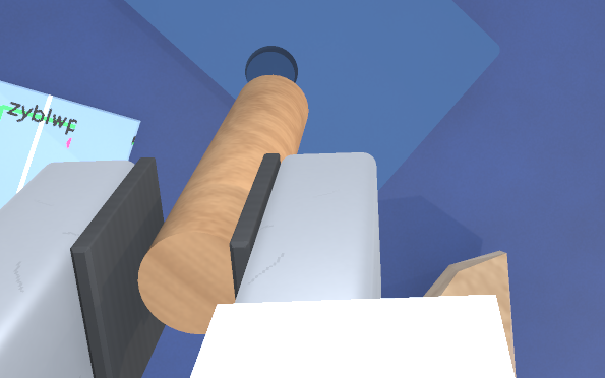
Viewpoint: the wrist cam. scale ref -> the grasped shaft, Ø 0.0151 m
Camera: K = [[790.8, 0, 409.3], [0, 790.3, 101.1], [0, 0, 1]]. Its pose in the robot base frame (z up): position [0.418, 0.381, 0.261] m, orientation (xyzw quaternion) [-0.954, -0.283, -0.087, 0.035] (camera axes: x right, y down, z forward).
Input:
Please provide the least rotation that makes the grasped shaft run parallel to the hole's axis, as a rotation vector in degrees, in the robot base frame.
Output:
[-21, -3, 0]

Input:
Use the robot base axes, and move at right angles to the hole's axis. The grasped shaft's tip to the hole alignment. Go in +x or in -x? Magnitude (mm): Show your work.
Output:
Move right ≈ 0.7 mm, along [0.84, 0.54, 0.00]
Move down in the image ≈ -11.7 mm, along [0.54, -0.84, 0.00]
x: 0.7 × 0.84 + -11.7 × 0.54 = -5.7 mm
So: -x, 5.7 mm

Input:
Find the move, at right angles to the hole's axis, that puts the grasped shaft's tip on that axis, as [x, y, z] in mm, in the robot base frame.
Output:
[-5.7, 10.2, 0.0]

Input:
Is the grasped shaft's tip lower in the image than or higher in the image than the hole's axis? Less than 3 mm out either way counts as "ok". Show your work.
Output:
Leading end at (272, 109), hole at (271, 71)
Gap along the axis ≈ 66.8 mm
Pushed straight in, it lands at (269, 111)
Its miss has a component of 39.6 px down in the image
Scale that way ≈ 3.4 px/mm
Offset = 39.6 / 3.4 = 11.6 mm
So: lower

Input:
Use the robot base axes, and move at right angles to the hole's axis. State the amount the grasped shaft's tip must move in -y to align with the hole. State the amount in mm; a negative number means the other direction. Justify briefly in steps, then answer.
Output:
Move right ≈ 0.7 mm, along [0.84, 0.54, 0.00]
Move down in the image ≈ -11.7 mm, along [0.54, -0.84, 0.00]
y: 0.7 × 0.54 + -11.7 × -0.84 = 10.2 mm
So: -10.2

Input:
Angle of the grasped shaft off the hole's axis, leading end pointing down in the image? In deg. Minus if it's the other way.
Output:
-20

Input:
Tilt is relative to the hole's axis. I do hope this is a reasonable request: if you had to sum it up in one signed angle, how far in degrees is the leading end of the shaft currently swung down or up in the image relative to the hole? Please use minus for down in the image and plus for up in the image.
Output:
+20°

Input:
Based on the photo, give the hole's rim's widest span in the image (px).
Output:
53 px

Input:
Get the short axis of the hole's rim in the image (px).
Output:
52 px

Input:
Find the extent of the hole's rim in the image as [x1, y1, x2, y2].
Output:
[245, 45, 297, 97]

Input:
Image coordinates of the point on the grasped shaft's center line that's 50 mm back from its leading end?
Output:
(226, 217)

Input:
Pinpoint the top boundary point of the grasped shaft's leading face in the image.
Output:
(270, 74)

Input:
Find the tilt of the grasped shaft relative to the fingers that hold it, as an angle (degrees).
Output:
0 degrees

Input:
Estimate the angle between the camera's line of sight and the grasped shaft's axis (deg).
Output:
21 degrees

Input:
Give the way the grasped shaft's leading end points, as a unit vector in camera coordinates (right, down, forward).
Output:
[-0.02, -0.32, 0.95]
